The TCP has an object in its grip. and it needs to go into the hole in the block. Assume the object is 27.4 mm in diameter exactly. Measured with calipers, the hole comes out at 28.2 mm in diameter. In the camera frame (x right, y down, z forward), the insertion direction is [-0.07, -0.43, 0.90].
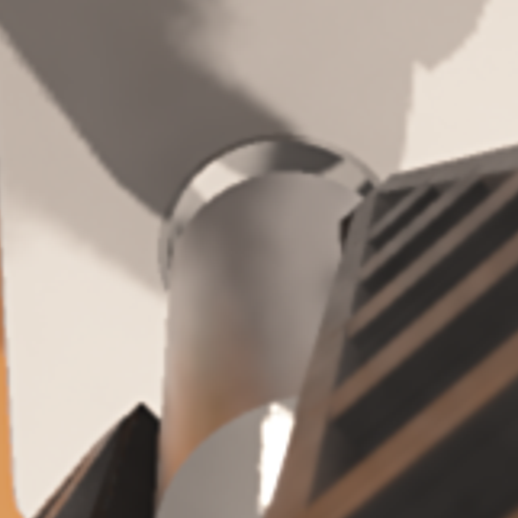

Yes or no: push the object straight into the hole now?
Yes. It's lined up and straight, so push it straight in.
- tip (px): (285, 282)
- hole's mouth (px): (280, 252)
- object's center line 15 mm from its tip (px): (294, 339)
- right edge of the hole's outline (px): (392, 234)
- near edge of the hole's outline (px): (263, 145)
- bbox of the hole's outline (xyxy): [168, 144, 393, 352]
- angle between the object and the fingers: 8°
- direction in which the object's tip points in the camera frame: [-0.07, -0.43, 0.90]
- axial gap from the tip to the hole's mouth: 9 mm
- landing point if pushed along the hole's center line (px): (280, 252)
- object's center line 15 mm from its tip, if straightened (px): (294, 339)
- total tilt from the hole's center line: 0°
